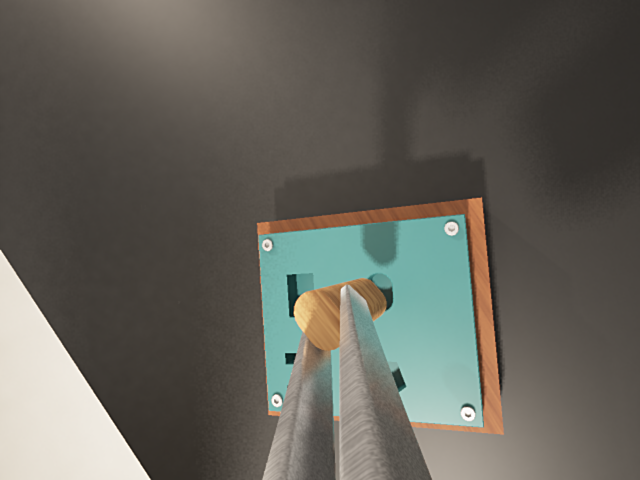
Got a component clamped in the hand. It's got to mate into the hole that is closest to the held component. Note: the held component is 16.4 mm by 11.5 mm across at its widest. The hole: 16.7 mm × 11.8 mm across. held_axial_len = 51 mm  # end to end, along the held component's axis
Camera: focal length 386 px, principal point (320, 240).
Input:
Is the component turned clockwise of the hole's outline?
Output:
No.
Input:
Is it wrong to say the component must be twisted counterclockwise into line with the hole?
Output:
Yes
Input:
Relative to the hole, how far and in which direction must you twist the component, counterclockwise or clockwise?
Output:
Twist it 37.5° clockwise.
